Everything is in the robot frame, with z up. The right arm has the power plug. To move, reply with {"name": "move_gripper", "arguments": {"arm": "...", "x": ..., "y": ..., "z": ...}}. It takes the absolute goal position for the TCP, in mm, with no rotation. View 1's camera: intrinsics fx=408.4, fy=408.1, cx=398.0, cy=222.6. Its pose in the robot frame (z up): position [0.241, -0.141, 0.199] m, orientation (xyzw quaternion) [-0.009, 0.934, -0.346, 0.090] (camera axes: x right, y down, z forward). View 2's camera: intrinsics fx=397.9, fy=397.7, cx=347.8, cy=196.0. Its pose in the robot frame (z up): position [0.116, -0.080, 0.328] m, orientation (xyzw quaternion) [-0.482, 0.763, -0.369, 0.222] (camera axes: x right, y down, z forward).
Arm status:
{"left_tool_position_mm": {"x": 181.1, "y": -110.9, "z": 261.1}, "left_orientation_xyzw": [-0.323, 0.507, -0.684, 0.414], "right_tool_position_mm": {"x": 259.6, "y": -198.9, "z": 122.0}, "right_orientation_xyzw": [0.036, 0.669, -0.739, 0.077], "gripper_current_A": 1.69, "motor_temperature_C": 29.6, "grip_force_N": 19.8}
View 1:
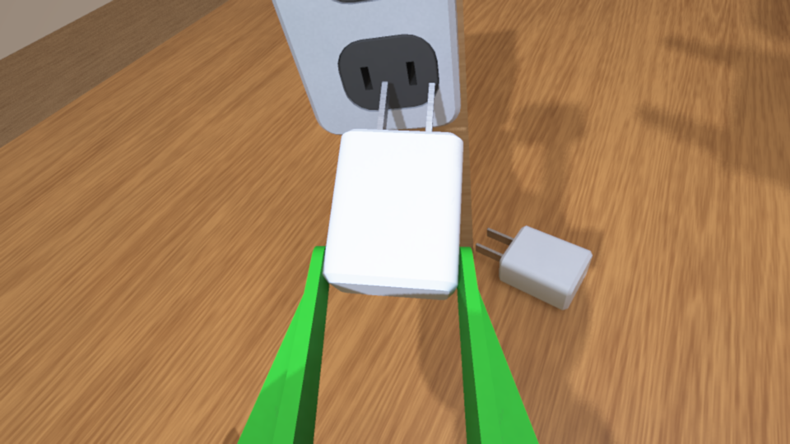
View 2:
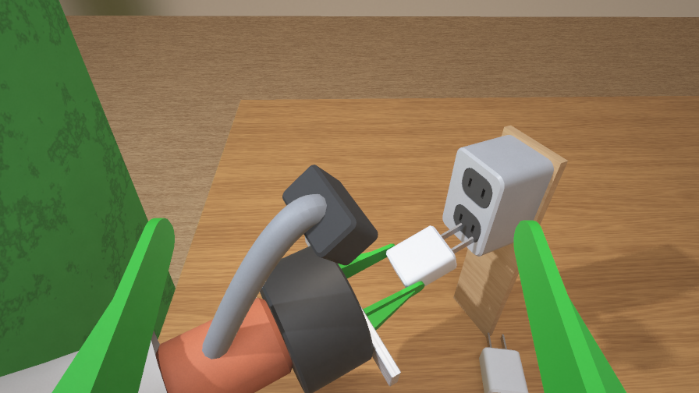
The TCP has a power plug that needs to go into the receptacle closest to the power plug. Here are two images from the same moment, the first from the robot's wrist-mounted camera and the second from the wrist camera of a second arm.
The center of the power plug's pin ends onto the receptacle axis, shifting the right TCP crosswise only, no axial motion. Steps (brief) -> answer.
Now at {"x": 259.6, "y": -198.9, "z": 122.0}
Move by {"x": 5.3, "y": 0.0, "z": 3.0}
x: 259.6 + 5.3 = 264.9
y: -198.9 + 0.0 = -198.9
z: 122.0 + 3.0 = 125.0
Answer: {"name": "move_gripper", "arguments": {"arm": "right", "x": 264.9, "y": -198.9, "z": 125.0}}
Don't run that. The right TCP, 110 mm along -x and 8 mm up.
{"name": "move_gripper", "arguments": {"arm": "right", "x": 149.6, "y": -198.9, "z": 130.0}}
